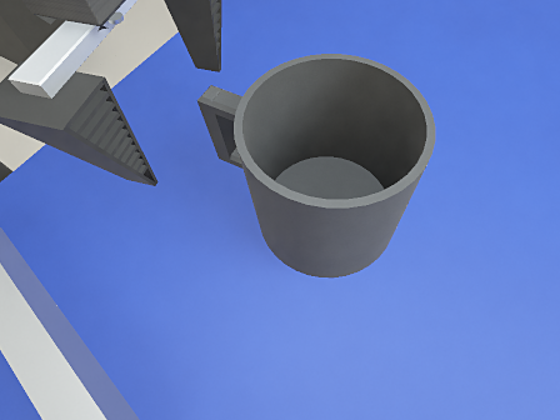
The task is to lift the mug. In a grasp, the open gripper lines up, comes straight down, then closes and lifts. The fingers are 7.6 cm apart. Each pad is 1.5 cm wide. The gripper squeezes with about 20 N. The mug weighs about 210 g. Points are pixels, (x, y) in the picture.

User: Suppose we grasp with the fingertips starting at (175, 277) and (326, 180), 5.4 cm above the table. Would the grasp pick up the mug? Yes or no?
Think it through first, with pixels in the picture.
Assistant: Way in: clear.
The fingers overlap it by 2.8 cm from their tips.
Width at the pads: 0.5 cm
Once gripped, the pads press on it about 10° from head-on.
Weight: about 210 g
Center of mass: (319, 176), 3.8 cm horizontally from the middle of where it's gripped
The pads can hold that.
Answer: Yes
